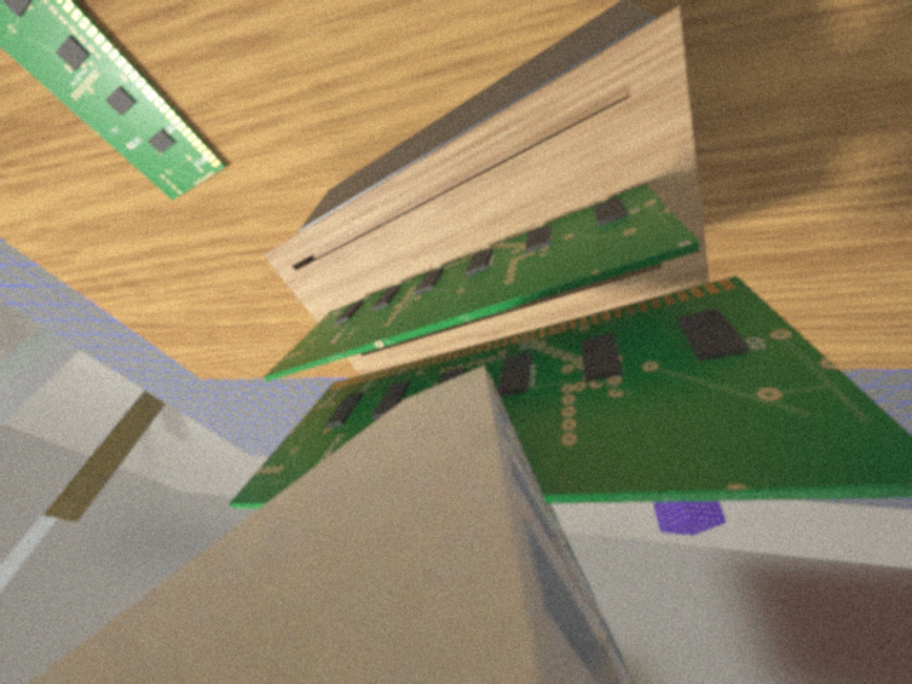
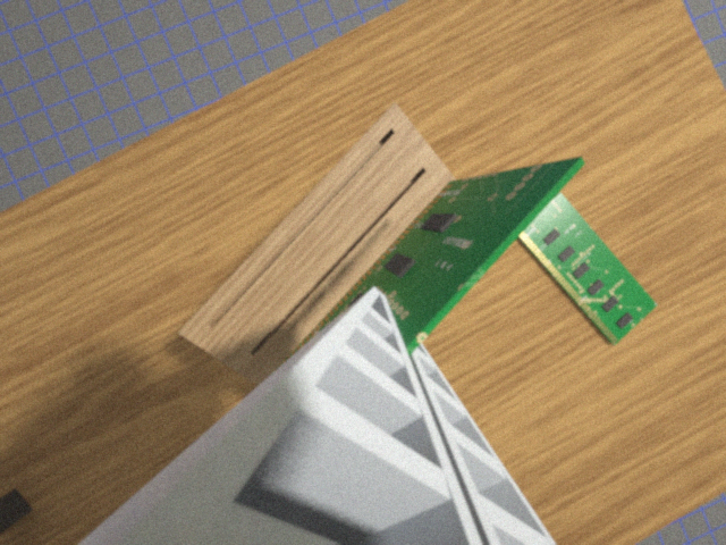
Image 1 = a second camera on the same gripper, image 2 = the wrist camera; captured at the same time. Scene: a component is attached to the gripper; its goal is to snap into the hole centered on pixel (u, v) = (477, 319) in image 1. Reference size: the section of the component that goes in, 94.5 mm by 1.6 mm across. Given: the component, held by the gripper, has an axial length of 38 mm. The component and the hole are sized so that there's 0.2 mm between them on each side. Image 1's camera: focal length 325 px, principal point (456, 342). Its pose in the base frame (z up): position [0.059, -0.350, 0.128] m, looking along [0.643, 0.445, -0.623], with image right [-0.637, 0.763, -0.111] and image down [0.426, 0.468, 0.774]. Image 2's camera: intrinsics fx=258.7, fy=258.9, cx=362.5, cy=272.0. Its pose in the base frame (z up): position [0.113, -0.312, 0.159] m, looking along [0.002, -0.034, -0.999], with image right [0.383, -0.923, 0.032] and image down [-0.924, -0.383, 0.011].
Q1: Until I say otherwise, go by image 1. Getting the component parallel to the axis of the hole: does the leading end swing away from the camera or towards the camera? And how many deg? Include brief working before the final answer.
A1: If it were straight, the component would be seen about 39° from end-on
It's seen about 37° from end-on
Its tail end leans 39 - 37 = 2° towards the camera, so its leading end points away from the camera
=> towards, 2 deg
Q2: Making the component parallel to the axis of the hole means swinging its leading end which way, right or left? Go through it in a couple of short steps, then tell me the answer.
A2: Leading end at (478, 346)
10 mm back along its center line: (468, 374)
If it were straight, that would be at (469, 376)
The difference has a component of 1.8 px left
At about 4.9 px/mm, that's 1.8 / 4.9 = 0.4 mm
Its tail end leans asin(0.4 / 10) = 2° that way, so its leading end points right
=> left
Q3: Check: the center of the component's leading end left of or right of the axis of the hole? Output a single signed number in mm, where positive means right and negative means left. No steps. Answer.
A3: +2.3
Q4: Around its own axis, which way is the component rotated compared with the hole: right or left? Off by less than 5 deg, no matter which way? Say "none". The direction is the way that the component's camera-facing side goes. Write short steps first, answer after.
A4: Across its leading end, its midline runs from (340, 382) to (718, 283)
Matched to the hole, that would run from (340, 382) to (718, 284)
So it's rolled about 0°
=> none
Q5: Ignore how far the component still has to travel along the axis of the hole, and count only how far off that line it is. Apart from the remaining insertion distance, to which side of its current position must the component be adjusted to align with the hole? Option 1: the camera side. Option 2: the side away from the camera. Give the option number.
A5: 2
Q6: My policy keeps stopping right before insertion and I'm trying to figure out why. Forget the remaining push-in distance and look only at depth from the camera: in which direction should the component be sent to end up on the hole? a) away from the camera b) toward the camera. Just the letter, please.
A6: a
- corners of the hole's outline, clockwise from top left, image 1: (363, 351), (650, 263), (652, 270), (366, 355)
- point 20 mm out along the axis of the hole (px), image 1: (463, 363)
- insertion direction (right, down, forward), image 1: [0.23, -0.60, 0.77]
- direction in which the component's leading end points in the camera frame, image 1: [0.26, -0.55, 0.79]
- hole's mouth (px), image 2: (338, 261)
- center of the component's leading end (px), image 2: (344, 298)
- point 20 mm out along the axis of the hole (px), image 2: (347, 270)
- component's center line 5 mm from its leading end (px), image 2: (347, 304)
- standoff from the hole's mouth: 21.7 mm
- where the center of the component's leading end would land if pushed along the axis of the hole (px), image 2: (335, 282)
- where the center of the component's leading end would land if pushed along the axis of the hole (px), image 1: (492, 299)
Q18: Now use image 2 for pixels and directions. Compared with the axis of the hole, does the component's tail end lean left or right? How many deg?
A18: right, 2 deg
